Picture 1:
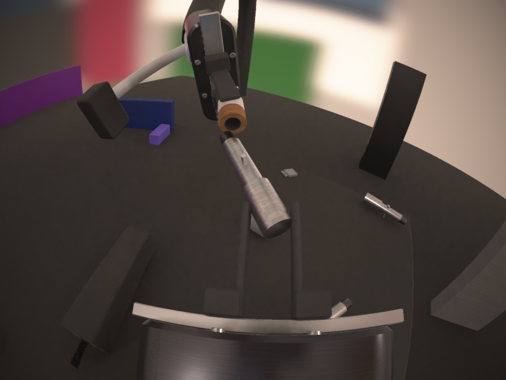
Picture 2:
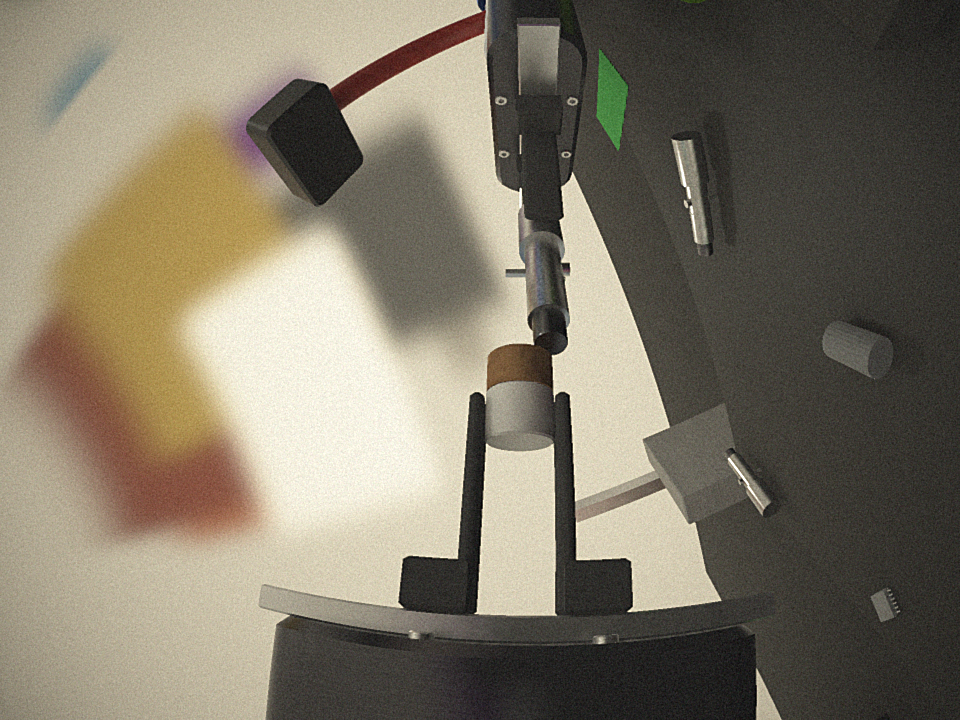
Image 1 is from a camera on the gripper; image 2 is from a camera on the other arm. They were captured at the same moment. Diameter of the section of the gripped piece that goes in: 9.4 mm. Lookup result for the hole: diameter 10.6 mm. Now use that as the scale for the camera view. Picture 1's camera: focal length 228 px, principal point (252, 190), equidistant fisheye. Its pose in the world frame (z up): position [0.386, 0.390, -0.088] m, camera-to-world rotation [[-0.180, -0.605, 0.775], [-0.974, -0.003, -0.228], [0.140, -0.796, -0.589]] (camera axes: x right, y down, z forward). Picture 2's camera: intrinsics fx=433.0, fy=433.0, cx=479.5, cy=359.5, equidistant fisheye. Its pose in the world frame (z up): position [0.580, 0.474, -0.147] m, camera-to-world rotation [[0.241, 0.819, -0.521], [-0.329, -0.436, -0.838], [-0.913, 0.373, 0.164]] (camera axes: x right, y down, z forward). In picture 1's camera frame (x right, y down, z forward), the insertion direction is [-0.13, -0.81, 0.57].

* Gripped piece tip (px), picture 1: (226, 136)
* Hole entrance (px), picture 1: (232, 124)
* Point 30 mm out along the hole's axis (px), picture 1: (236, 158)
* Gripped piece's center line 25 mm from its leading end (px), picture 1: (240, 161)
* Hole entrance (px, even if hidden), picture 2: (519, 358)
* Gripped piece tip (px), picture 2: (550, 344)
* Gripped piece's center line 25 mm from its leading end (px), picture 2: (545, 287)
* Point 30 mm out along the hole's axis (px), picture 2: (519, 272)
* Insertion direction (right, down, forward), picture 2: [-0.04, 0.89, -0.45]
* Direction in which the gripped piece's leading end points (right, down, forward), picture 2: [-0.06, 0.73, -0.69]
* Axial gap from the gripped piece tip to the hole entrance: 1.4 mm
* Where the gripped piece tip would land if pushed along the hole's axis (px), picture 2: (551, 348)
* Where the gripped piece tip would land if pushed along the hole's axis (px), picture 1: (226, 134)

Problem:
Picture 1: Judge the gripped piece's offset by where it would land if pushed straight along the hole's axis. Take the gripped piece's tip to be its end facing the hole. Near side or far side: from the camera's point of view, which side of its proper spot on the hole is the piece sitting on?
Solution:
Far side

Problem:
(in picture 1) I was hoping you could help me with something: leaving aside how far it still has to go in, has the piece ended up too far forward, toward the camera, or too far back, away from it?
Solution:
back

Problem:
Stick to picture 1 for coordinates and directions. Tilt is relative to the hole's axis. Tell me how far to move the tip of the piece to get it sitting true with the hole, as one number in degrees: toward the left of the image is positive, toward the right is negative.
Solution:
-17°

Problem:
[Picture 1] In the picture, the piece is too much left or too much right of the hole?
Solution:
Too much left

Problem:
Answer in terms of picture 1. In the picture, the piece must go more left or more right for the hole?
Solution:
More right

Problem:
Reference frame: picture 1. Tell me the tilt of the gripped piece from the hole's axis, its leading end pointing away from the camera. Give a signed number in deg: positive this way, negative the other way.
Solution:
+1

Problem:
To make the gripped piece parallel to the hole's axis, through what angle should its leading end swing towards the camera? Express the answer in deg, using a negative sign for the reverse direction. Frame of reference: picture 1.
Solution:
+1

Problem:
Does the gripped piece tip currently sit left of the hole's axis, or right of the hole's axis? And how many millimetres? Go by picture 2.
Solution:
8.4 mm right

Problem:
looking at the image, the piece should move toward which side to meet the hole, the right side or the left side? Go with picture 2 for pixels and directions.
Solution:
the left side
